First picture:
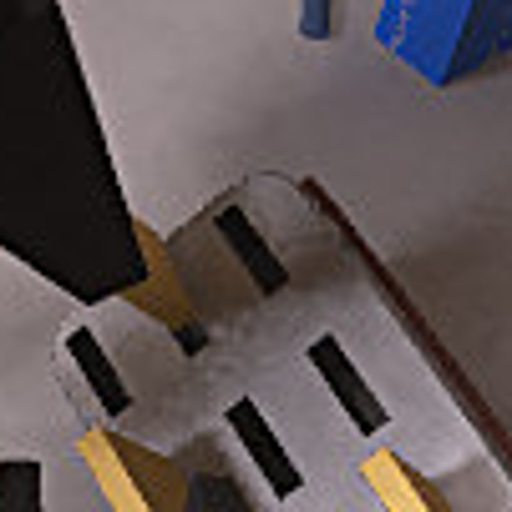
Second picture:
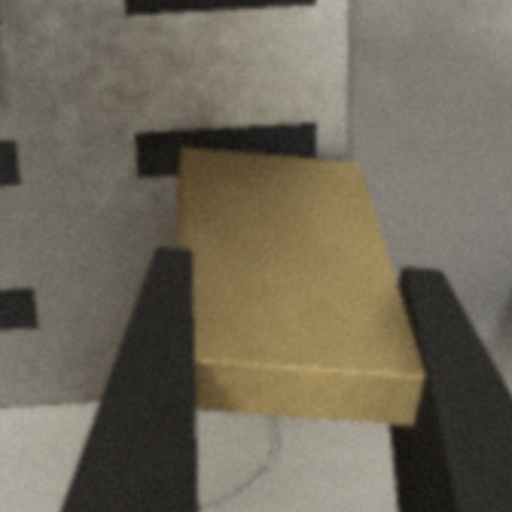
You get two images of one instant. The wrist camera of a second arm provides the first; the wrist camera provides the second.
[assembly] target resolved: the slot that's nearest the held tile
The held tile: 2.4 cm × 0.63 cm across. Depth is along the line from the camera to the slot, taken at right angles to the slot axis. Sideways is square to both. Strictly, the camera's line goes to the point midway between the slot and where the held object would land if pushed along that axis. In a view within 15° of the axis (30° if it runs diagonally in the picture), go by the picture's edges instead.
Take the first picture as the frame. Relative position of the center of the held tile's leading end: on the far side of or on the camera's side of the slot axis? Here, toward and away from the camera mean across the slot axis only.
far side
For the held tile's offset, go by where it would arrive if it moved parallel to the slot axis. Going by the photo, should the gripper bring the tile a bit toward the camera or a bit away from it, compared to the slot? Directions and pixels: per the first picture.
A bit toward the camera, 4.2 mm.
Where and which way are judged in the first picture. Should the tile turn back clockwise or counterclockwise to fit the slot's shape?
counterclockwise
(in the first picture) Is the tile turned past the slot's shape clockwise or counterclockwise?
clockwise
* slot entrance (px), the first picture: (173, 310)
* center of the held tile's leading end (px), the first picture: (166, 282)
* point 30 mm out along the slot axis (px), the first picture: (111, 269)
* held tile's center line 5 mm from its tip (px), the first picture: (156, 275)
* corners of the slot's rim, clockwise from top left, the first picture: (136, 281), (159, 263), (211, 341), (188, 359)
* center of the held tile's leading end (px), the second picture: (267, 176)
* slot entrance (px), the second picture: (226, 150)
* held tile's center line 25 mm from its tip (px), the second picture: (283, 262)
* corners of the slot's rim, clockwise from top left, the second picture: (134, 132), (316, 121), (316, 168), (137, 178)
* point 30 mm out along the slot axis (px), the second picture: (238, 253)
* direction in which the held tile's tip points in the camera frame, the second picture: [-0.03, -0.54, 0.84]
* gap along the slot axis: 0.0027 m
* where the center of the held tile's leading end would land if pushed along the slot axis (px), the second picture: (266, 167)
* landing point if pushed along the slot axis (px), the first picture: (171, 286)
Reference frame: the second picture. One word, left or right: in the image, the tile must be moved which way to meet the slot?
left
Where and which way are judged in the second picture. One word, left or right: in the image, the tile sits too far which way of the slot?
right
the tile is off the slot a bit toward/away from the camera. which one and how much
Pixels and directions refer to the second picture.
away, 3.4 mm
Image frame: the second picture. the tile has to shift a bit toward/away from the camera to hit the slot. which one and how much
toward, 3.4 mm
